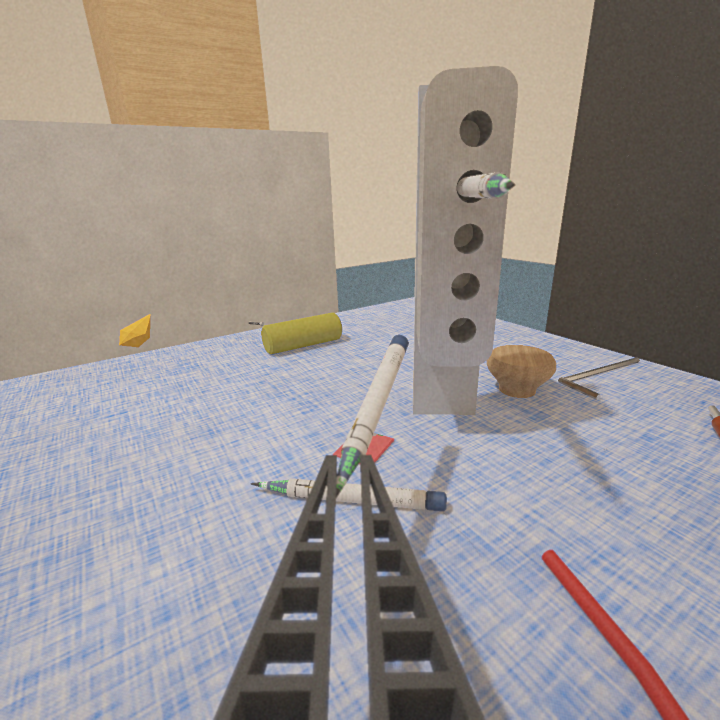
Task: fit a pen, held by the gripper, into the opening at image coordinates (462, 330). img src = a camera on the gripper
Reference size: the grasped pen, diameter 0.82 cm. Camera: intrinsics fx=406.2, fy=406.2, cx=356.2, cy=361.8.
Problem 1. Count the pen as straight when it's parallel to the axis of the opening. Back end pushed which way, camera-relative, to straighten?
Toward the camera.
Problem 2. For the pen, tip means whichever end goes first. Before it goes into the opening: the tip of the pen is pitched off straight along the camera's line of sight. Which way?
Toward the lens
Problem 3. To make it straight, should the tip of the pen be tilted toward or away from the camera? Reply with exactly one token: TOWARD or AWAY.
AWAY
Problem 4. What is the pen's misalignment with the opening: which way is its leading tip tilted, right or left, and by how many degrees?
Right, 17.1 degrees
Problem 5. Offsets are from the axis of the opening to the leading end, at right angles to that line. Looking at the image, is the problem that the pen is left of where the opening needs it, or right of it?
It's left of it.
